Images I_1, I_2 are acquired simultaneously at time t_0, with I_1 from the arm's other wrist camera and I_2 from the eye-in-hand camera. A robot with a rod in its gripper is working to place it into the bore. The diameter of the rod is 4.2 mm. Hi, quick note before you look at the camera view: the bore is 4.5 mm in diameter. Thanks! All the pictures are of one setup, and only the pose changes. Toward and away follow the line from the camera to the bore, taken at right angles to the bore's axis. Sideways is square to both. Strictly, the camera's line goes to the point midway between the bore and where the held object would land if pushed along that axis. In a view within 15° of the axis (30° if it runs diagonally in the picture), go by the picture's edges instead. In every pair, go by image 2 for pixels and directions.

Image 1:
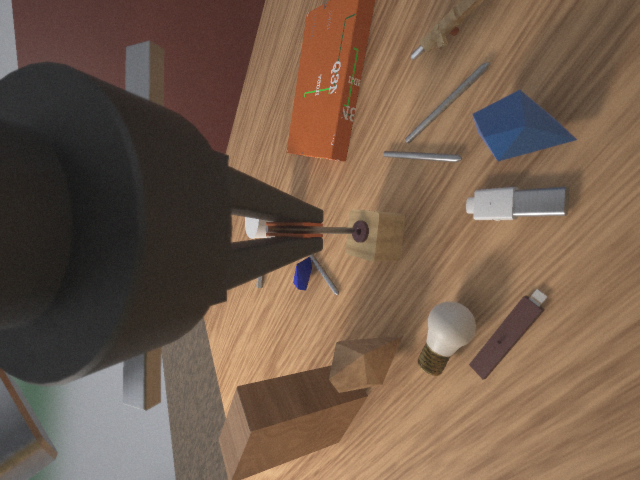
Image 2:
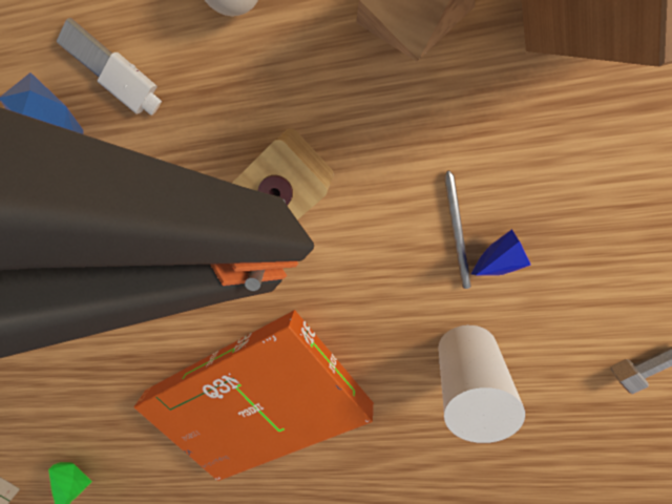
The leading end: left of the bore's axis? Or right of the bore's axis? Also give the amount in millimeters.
2 mm right

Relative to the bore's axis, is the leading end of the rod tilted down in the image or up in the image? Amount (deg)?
3° up

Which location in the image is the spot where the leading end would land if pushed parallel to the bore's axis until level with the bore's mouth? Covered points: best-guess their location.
(281, 200)

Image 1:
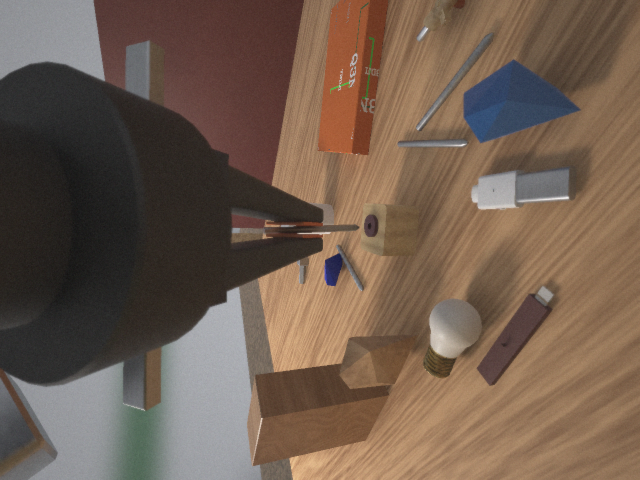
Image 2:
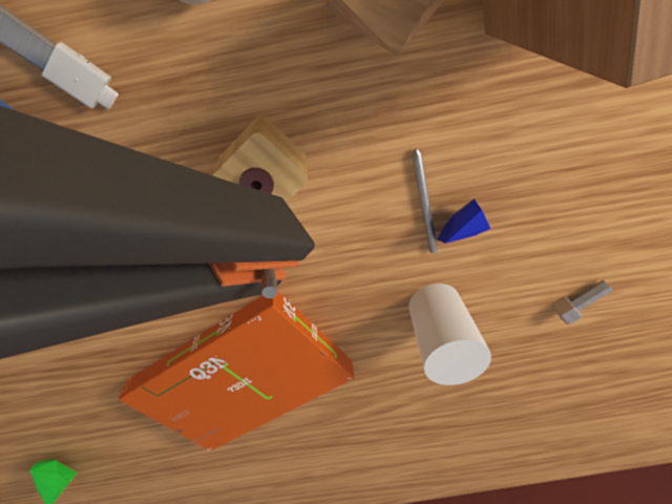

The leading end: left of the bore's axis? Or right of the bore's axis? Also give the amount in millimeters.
4 mm right

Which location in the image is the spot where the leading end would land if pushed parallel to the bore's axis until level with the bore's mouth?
(265, 189)

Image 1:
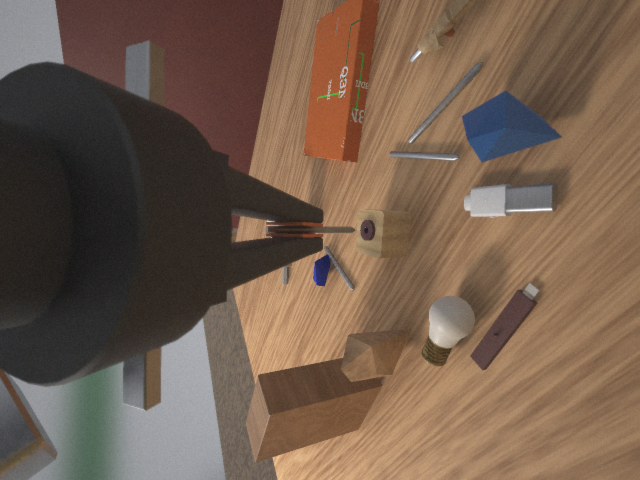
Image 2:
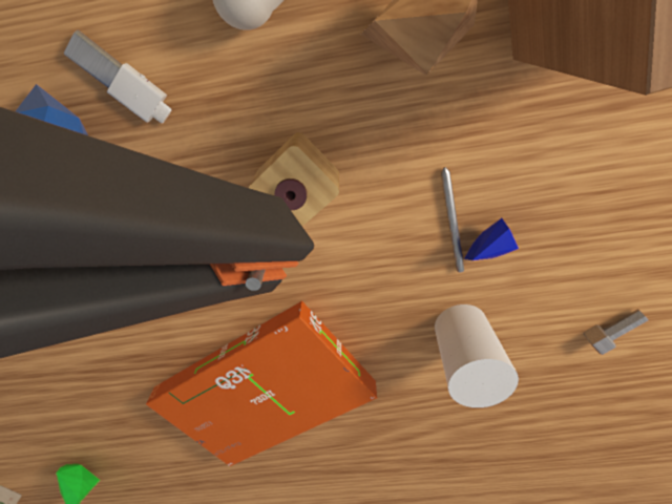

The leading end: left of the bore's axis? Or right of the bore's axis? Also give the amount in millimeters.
3 mm left

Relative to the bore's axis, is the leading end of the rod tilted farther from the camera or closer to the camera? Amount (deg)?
0°

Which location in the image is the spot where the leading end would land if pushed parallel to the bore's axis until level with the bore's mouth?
(283, 190)

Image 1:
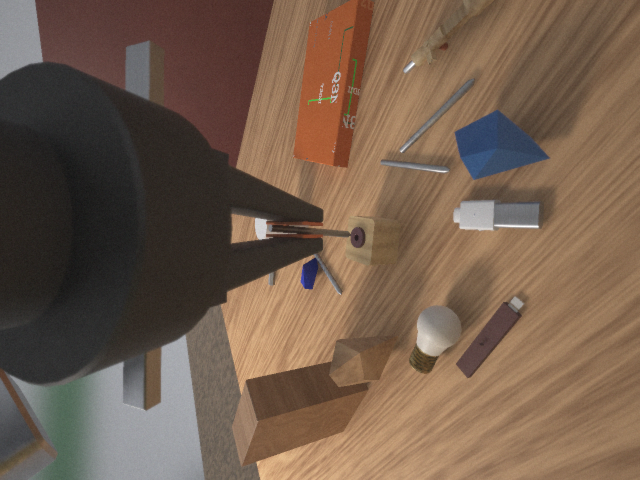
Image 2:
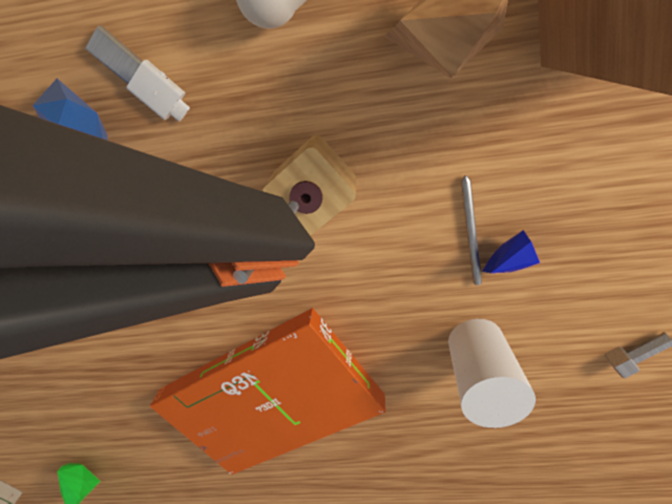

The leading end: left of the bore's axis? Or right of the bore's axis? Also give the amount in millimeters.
3 mm left

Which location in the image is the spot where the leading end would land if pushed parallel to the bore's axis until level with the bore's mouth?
(297, 197)

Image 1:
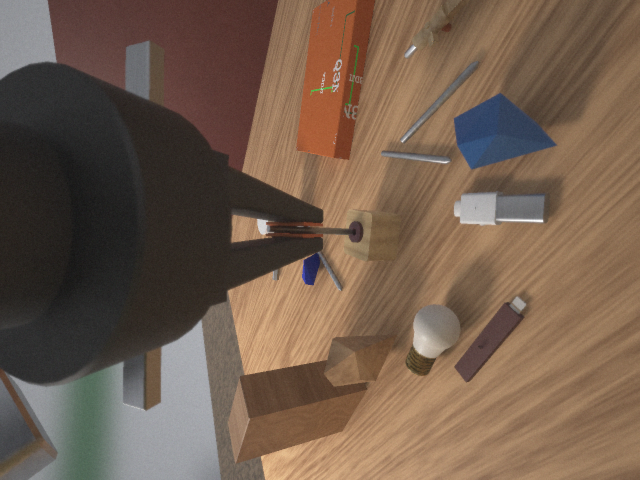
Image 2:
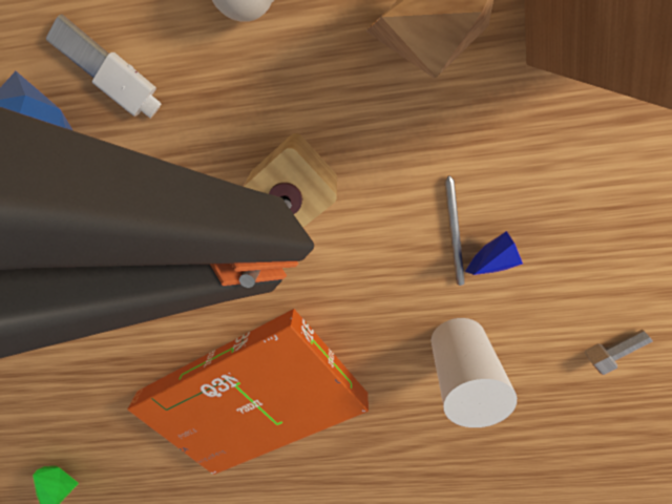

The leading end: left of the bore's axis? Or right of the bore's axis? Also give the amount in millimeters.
1 mm right

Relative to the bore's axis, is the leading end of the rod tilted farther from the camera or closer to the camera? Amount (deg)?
0°

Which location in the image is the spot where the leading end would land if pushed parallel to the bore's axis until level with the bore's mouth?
(287, 202)

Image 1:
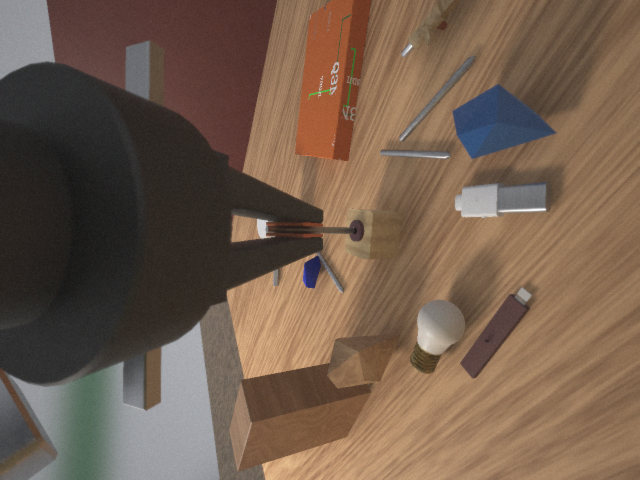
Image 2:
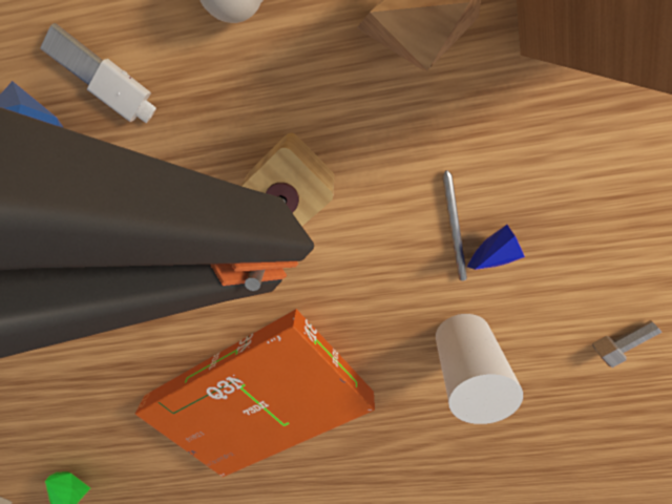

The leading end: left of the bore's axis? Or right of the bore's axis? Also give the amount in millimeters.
0 mm

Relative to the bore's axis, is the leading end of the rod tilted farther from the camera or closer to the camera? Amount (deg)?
0°

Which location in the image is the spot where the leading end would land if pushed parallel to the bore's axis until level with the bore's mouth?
(281, 200)
